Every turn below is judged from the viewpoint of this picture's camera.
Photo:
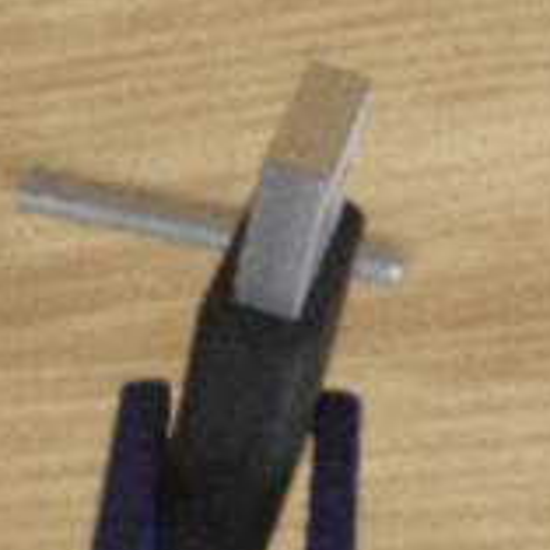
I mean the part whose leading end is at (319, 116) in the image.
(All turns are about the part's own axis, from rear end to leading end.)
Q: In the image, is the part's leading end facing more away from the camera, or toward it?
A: Toward

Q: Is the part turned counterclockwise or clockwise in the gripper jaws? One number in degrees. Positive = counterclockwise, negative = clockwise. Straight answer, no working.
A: -12

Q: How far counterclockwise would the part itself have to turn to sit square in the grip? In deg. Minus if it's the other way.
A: 12
